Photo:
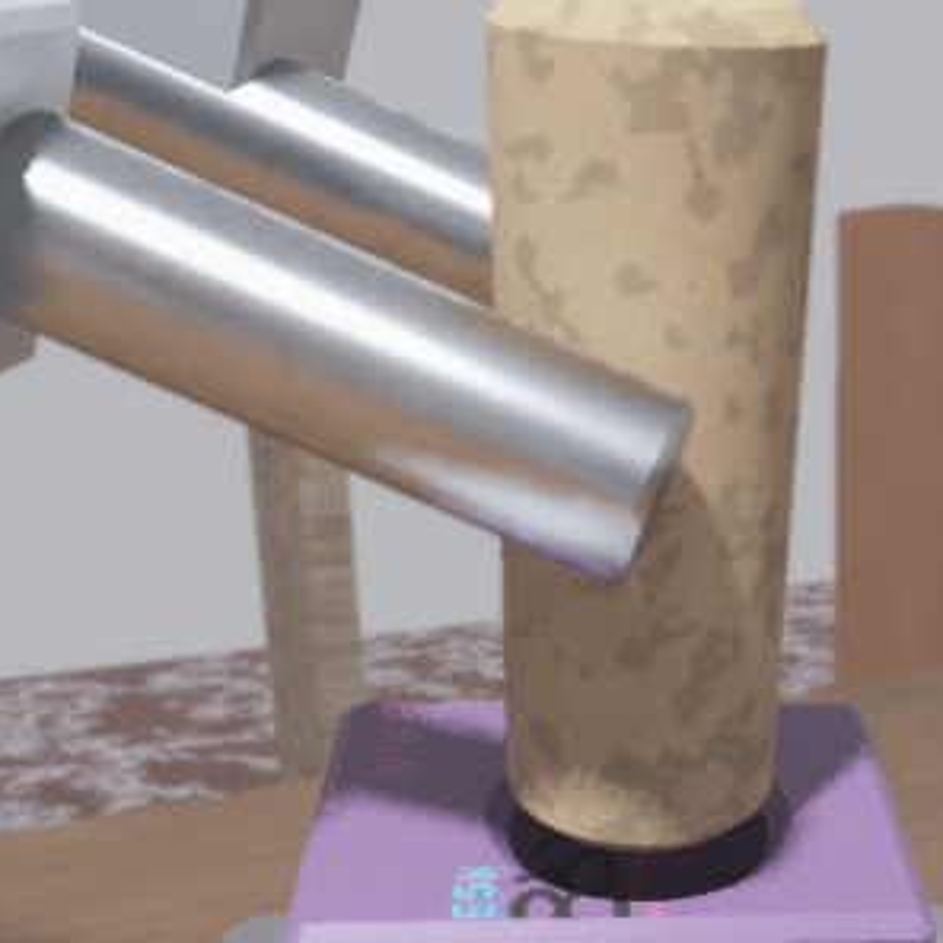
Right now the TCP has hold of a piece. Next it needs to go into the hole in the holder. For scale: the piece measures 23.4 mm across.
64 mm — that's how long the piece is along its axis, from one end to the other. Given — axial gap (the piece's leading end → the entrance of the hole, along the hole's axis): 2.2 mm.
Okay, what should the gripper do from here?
It's lined up and straight, so slide it straight in.
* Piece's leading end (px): (640, 790)
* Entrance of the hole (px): (639, 811)
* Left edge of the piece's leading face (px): (531, 788)
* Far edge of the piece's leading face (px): (641, 737)
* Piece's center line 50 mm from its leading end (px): (653, 204)
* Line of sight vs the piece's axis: 58 deg
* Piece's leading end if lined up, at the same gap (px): (640, 790)
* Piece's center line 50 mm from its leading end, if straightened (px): (653, 204)
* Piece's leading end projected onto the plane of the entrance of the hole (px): (639, 811)
